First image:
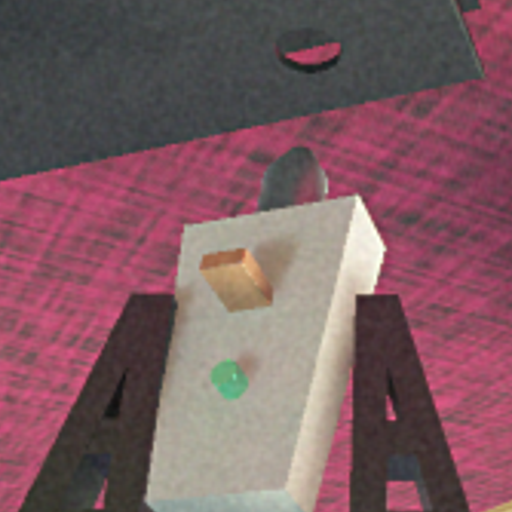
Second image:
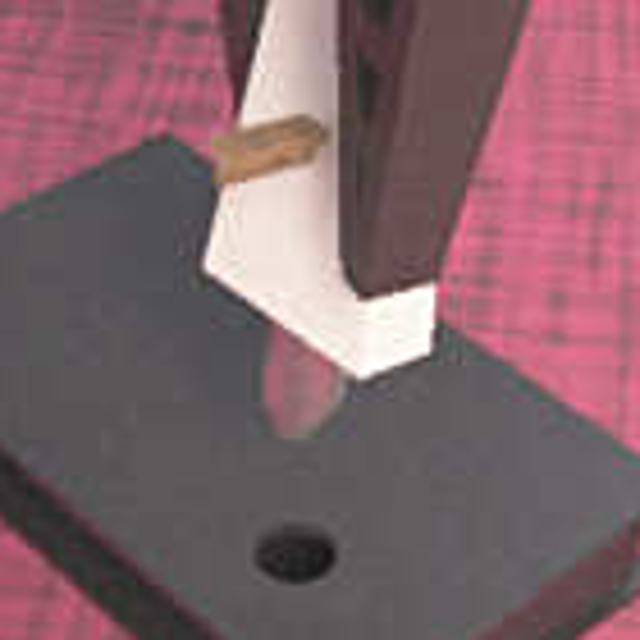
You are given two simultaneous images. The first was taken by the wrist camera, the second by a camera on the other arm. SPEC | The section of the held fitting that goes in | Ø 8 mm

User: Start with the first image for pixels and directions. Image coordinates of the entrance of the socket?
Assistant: (307,51)
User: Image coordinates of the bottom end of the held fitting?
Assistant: (301,155)
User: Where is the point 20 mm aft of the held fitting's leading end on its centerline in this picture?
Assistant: (275,279)
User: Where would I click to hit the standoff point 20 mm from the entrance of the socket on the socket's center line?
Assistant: (299,171)
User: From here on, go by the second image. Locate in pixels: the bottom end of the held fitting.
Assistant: (294,431)
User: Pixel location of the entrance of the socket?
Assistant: (295,553)
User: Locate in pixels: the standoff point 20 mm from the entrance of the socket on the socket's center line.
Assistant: (295,410)
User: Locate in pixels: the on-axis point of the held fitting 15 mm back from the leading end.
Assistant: (316,296)
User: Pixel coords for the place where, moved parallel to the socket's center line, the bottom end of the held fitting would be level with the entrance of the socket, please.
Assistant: (294,554)
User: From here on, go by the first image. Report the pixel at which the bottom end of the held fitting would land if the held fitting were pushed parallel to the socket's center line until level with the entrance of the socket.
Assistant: (308,52)
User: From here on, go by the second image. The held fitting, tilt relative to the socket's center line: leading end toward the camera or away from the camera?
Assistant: toward
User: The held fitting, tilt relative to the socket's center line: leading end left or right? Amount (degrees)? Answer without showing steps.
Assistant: 8° left
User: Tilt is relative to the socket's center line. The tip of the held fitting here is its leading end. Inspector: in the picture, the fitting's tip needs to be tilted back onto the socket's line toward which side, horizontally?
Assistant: Right
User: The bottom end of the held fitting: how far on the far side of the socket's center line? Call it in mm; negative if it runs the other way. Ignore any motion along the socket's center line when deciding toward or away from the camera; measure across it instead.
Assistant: 0
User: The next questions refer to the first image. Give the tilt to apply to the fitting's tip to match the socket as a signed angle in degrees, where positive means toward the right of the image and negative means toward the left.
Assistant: -5°
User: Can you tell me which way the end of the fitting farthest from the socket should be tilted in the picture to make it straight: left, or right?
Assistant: Right
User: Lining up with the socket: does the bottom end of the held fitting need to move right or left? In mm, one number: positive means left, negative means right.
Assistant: 0
